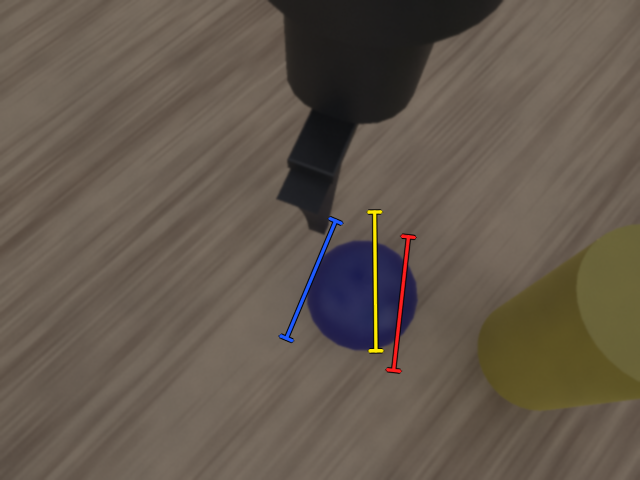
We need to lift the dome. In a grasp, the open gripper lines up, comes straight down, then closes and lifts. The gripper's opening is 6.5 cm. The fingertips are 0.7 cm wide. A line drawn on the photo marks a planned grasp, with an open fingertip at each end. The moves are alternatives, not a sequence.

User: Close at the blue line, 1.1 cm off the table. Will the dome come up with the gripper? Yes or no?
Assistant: No

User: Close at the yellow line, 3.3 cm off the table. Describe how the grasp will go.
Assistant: The fingers miss it, and close on air.

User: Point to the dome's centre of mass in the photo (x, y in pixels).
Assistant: (363, 289)
